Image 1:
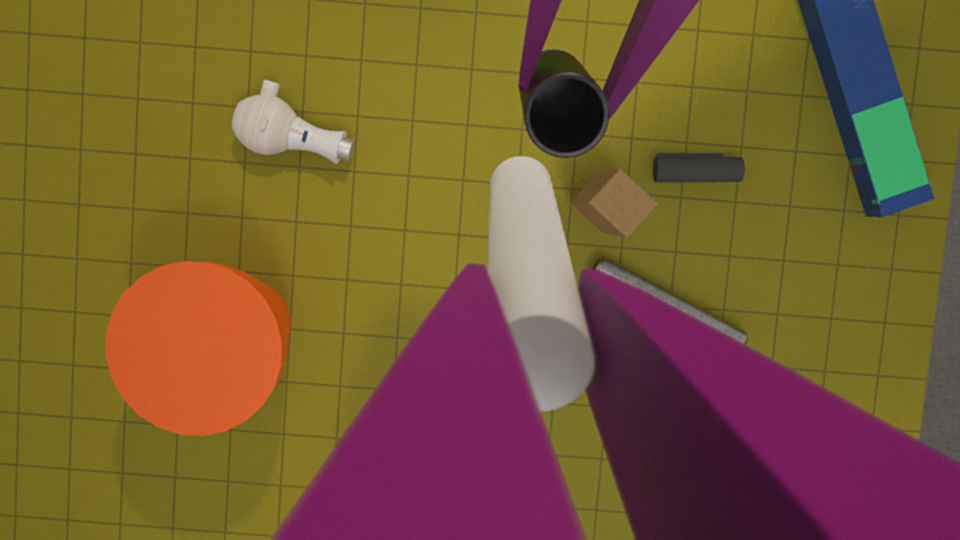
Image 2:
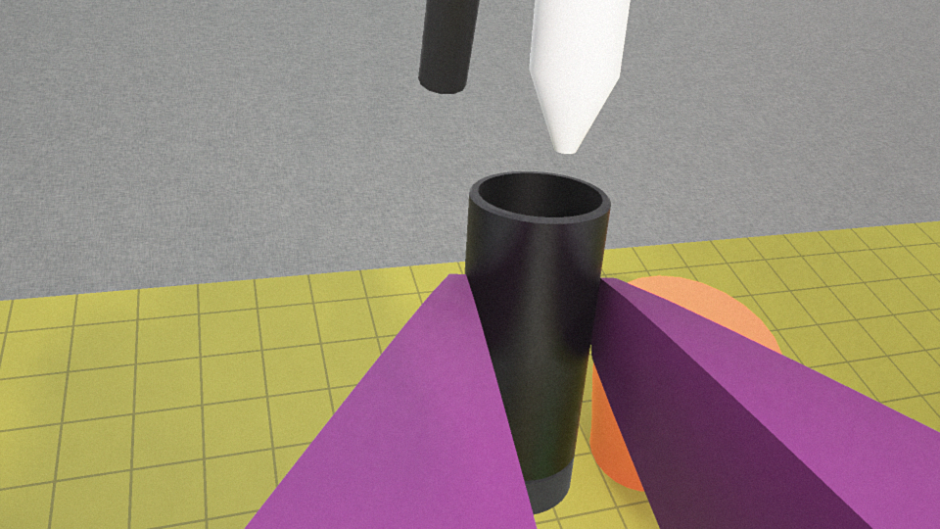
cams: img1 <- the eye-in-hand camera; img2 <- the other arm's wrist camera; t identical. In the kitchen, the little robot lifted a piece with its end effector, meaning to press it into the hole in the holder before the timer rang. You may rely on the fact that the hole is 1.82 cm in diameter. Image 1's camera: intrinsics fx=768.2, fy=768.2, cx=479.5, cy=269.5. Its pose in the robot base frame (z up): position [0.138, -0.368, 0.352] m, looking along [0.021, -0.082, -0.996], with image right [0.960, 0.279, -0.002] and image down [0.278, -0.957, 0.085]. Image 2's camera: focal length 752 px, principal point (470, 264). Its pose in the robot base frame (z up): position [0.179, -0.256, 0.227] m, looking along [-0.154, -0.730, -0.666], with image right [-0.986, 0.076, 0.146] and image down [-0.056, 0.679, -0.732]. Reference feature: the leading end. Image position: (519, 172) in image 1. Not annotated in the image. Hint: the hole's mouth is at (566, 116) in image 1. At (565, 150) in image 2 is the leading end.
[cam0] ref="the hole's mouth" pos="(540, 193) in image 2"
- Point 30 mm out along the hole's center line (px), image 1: (579, 143)
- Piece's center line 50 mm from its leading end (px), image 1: (526, 240)
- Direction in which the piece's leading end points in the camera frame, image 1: [0.02, -0.37, 0.93]
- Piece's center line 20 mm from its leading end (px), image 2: (579, 24)
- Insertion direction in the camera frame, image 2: [-0.05, 0.90, 0.44]
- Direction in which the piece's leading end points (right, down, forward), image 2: [-0.05, 0.90, 0.44]
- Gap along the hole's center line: 1.6 mm
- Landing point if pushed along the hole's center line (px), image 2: (564, 159)
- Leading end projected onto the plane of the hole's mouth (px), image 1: (519, 170)

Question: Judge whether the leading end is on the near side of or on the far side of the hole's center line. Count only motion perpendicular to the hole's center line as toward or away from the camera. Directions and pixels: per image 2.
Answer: Far side

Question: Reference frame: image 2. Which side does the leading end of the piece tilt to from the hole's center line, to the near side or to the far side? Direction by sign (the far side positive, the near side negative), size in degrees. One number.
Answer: 0

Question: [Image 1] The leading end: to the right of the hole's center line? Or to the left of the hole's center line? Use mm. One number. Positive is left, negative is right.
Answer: 11.3

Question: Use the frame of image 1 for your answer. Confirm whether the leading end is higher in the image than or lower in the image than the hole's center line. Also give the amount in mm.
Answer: Lower, 13.5 mm

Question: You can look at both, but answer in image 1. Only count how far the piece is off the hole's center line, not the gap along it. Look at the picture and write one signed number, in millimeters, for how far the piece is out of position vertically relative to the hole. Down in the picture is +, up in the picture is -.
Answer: +13.5 mm
